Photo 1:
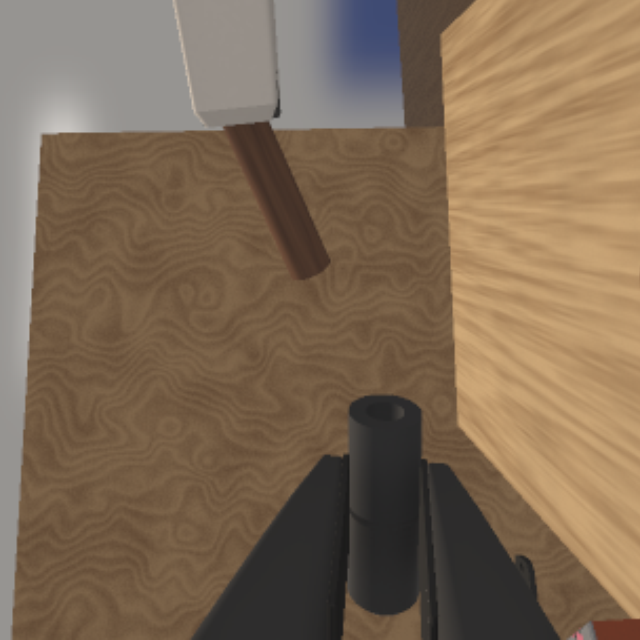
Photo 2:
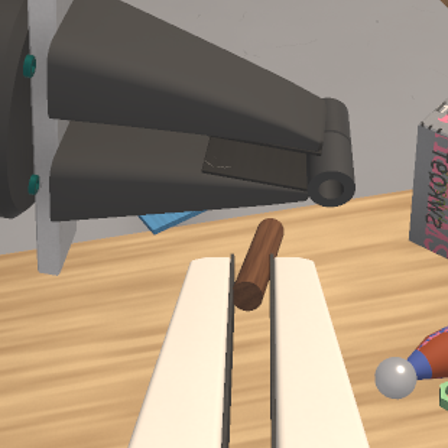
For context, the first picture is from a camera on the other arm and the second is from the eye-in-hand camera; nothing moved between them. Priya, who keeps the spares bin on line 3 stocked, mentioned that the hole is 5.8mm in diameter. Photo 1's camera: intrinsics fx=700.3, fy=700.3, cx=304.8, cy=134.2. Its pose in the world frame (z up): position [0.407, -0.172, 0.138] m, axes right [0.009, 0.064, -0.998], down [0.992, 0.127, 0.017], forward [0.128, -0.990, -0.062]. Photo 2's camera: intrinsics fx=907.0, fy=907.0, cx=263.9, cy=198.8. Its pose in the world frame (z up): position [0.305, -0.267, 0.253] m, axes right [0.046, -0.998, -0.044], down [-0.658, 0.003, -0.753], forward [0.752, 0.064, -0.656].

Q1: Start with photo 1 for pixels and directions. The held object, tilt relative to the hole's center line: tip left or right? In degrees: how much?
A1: 22° right
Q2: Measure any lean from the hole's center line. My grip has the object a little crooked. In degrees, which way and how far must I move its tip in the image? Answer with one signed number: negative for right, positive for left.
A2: 22°
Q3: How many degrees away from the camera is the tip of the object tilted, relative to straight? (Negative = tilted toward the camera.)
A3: 10°
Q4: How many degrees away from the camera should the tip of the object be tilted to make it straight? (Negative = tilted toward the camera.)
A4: -10°
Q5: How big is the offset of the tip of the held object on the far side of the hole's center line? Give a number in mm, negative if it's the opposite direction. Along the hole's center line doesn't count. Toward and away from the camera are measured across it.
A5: -14.4
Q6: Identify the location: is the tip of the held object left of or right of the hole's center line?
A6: Left
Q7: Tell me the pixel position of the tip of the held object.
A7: x=310, y=268
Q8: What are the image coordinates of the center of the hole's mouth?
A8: x=385, y=411
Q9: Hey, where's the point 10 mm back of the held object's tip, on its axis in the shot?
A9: x=279, y=198
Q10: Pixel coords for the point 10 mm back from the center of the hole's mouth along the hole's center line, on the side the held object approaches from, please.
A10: x=385, y=345
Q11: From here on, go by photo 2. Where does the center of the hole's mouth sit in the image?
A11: x=331, y=189
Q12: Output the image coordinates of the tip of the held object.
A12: x=270, y=231
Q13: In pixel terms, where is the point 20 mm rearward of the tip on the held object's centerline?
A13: x=256, y=270
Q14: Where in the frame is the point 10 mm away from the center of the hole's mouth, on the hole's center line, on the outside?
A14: x=333, y=219
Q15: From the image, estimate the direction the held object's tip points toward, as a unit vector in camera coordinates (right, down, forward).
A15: [0.13, -0.32, 0.94]
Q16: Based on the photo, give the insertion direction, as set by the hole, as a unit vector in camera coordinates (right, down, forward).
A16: [0.01, -0.67, 0.75]
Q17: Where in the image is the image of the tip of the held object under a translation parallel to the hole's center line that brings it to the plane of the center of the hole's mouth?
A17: x=271, y=149
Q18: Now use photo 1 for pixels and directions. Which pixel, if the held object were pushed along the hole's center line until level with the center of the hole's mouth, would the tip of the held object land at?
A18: x=310, y=463
